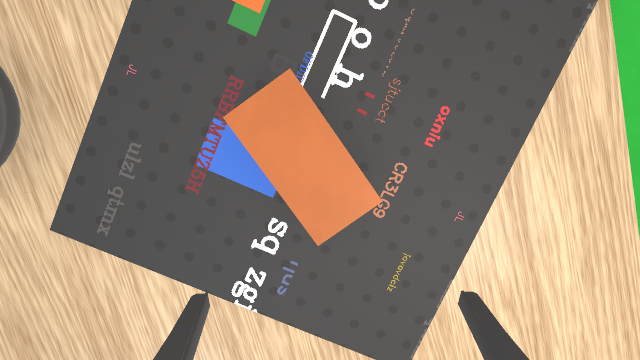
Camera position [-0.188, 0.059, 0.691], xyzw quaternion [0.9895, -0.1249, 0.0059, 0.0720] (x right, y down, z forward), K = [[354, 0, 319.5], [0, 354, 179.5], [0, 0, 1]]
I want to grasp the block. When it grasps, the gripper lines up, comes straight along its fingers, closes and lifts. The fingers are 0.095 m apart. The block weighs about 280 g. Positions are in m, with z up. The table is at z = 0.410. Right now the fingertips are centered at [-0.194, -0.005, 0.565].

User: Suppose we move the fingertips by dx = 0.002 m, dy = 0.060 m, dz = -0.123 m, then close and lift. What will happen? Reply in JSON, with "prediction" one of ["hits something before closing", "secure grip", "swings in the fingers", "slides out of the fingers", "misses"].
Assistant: {"prediction": "secure grip"}

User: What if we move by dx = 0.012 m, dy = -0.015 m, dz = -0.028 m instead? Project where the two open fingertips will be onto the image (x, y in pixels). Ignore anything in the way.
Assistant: [259, 293] and [464, 291]
